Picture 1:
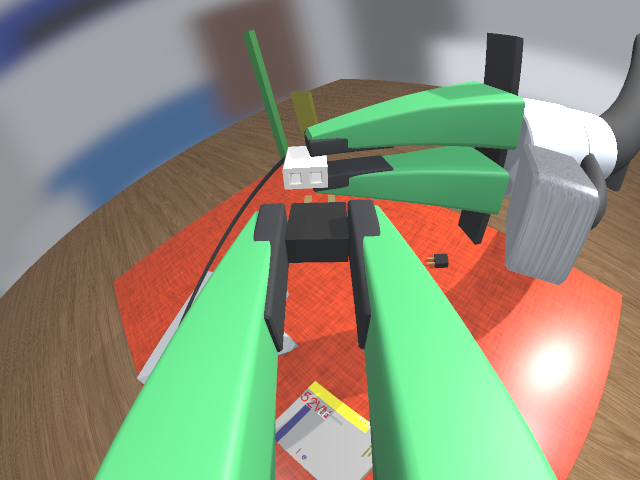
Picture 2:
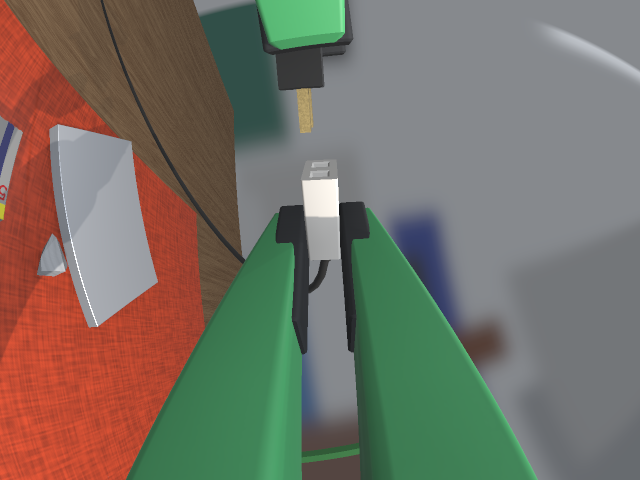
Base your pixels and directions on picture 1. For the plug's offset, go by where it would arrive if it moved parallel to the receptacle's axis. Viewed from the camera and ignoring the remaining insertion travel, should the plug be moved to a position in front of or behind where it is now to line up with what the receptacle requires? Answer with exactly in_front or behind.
in_front
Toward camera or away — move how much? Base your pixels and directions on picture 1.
1.7 mm toward the camera.
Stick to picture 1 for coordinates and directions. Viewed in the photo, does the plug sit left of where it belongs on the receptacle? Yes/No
No
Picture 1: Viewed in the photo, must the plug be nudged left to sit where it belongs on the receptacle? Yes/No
Yes
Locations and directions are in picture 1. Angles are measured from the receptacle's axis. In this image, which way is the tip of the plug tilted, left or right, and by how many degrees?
Right, 2 degrees
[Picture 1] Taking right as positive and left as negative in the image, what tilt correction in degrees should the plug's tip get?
-2°
